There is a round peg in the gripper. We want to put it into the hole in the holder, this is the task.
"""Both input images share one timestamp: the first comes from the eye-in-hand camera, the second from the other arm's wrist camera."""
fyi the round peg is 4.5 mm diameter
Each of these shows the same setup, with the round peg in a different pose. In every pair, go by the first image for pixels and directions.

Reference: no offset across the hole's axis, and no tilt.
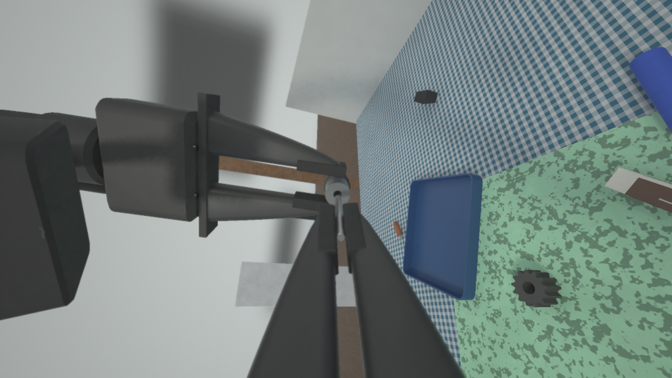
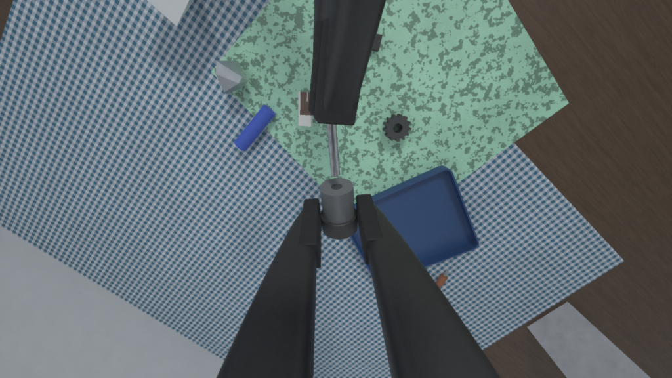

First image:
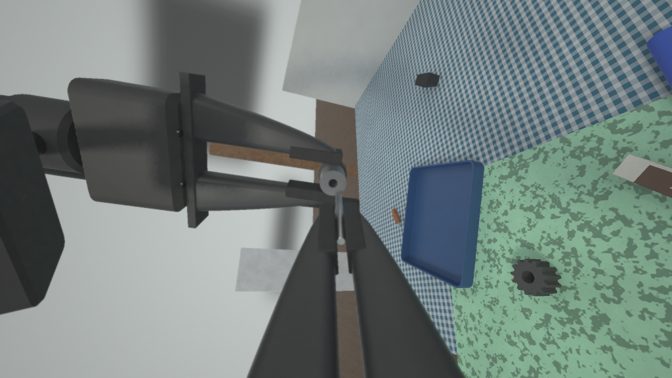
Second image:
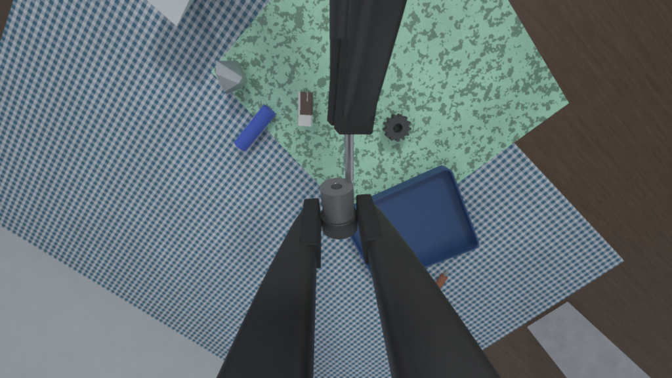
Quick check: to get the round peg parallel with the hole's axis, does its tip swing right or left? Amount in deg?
Left, 1°

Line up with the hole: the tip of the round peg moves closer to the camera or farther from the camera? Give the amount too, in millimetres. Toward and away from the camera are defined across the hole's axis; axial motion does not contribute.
Closer, 7.9 mm

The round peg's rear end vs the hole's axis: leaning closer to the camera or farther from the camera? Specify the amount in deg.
Farther, 2°

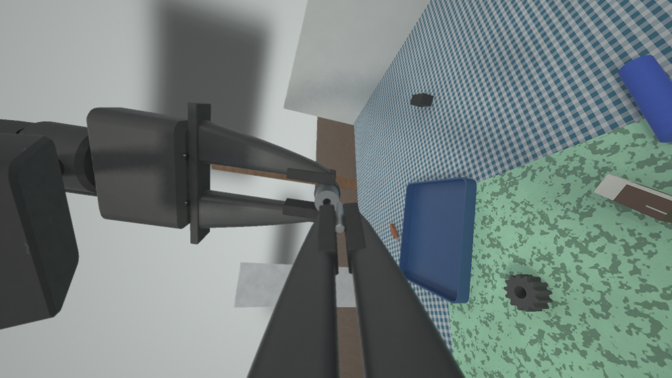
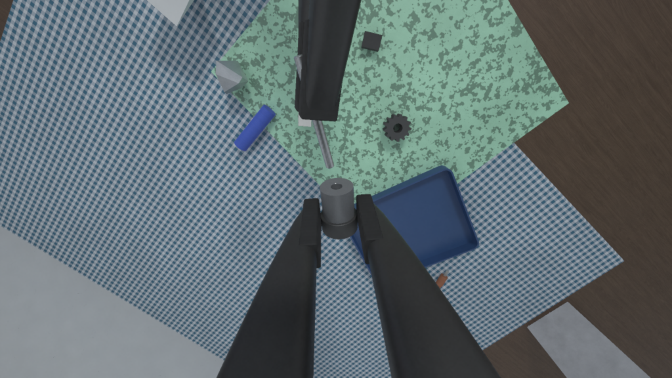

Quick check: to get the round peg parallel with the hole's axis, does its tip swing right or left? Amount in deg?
Left, 1°

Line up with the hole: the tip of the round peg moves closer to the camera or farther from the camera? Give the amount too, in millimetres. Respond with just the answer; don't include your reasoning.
Farther, 1.0 mm

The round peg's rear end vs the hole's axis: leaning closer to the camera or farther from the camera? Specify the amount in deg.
Closer, 10°

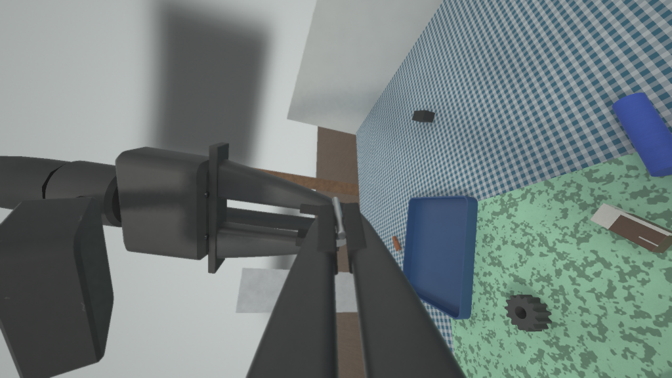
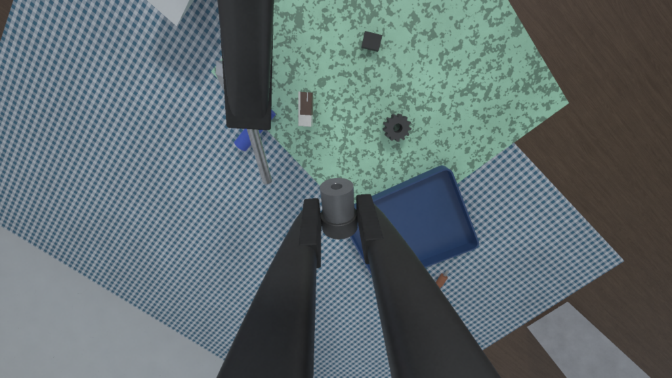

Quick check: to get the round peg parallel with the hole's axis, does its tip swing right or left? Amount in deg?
Right, 3°

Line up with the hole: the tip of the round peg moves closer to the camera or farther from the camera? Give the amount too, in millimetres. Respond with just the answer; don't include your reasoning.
Farther, 32.7 mm

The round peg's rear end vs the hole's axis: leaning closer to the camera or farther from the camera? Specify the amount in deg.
Closer, 2°

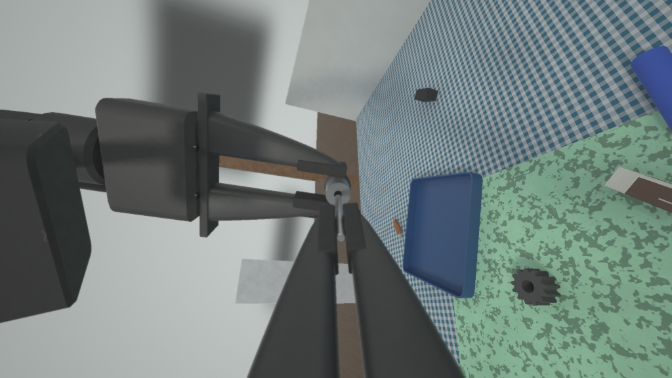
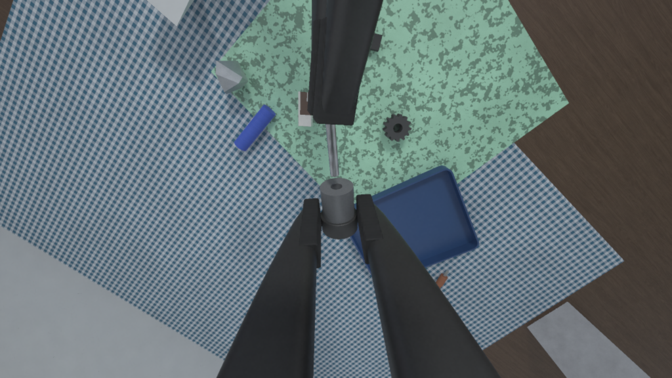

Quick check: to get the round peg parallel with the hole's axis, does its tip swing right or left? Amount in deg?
0°

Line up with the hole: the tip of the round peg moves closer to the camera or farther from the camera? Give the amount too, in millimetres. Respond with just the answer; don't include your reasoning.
Farther, 0.5 mm

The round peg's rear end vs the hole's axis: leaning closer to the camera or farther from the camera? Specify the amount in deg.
0°
